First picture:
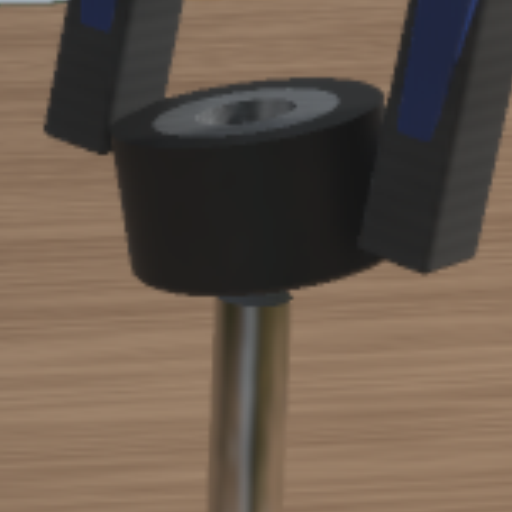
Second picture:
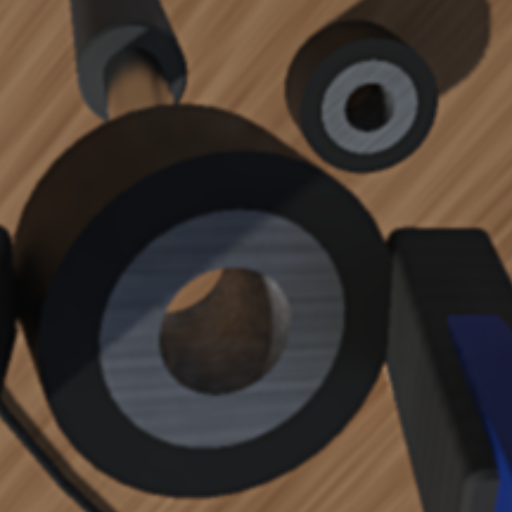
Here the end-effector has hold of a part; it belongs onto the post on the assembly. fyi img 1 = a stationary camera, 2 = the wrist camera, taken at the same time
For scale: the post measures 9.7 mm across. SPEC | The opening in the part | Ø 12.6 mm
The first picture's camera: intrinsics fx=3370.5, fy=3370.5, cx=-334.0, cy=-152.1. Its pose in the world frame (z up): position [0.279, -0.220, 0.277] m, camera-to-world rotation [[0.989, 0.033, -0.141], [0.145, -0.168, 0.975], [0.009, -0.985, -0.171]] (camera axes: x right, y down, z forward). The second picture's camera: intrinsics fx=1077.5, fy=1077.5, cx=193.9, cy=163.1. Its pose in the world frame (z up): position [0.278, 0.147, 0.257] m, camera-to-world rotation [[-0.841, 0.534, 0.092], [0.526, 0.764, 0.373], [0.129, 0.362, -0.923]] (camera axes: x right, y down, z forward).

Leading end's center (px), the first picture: [267, 257]
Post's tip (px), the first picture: [253, 295]
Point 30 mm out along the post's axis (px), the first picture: [262, 63]
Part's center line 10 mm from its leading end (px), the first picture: [256, 180]
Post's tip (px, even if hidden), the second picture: [172, 224]
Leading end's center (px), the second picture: [169, 257]
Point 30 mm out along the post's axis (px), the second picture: [211, 372]
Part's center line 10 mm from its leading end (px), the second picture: [197, 294]
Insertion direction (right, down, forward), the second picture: [-0.13, -0.36, 0.92]
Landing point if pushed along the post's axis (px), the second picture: [165, 238]
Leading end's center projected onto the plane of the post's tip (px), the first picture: [266, 293]
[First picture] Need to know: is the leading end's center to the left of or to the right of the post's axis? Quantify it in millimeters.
Right, 1.6 mm
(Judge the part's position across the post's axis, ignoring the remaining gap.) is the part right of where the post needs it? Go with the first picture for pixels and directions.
yes
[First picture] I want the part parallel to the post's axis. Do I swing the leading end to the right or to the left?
Left
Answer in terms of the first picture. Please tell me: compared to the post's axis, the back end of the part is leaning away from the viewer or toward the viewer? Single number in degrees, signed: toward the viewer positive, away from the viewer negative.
-1
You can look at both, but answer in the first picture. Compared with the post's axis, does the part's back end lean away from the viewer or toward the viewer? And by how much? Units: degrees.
Away, 1 degree
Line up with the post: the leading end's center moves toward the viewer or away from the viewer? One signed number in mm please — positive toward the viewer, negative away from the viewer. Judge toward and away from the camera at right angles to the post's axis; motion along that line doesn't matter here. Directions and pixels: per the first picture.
1.0
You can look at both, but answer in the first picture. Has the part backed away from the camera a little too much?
Yes
